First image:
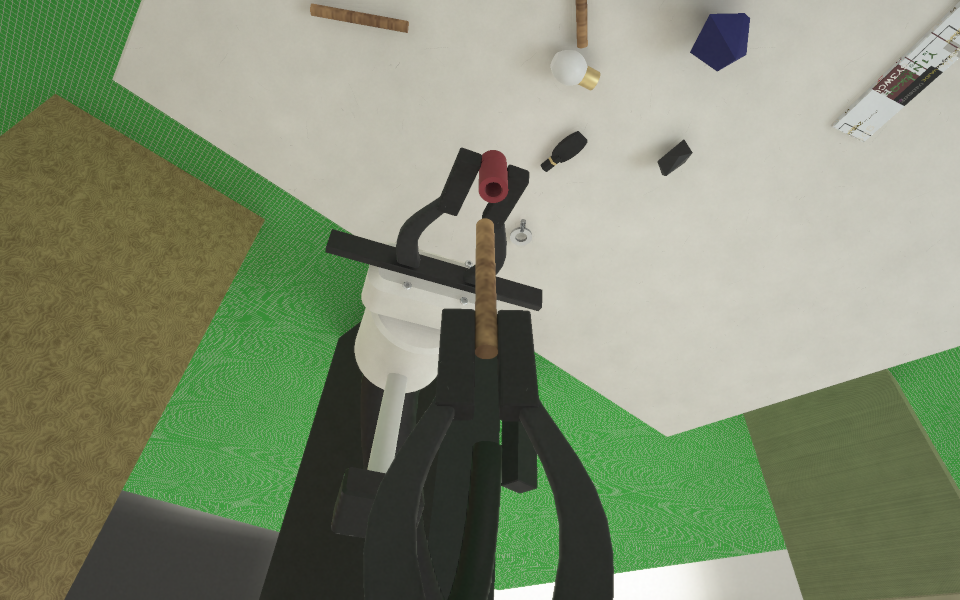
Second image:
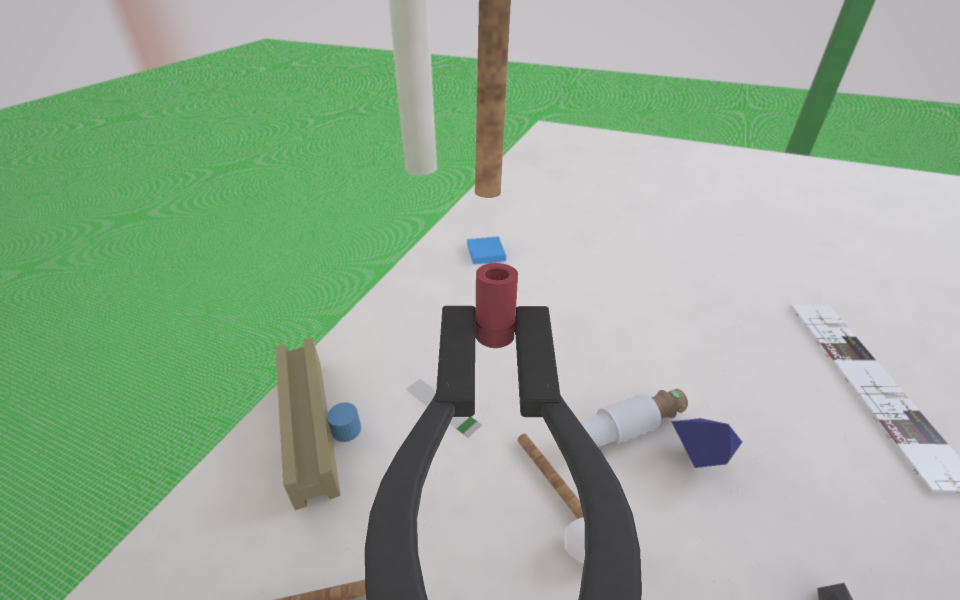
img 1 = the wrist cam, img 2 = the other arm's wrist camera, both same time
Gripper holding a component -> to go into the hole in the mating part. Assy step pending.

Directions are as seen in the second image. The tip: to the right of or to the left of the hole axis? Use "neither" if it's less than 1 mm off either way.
left
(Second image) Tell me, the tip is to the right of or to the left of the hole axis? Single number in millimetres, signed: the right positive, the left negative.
-3
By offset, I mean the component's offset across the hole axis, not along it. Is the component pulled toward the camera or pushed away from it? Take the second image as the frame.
pulled
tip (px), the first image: (484, 225)
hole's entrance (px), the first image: (493, 190)
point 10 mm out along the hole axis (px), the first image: (493, 203)
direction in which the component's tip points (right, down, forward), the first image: [0.00, -0.72, 0.70]
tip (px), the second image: (487, 192)
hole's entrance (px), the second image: (497, 273)
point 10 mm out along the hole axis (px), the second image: (498, 242)
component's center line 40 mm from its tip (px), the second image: (494, 18)
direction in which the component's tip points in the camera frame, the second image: [-0.03, 0.83, 0.56]
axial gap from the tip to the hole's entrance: 25 mm
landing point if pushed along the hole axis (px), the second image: (486, 275)
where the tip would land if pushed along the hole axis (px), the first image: (485, 190)
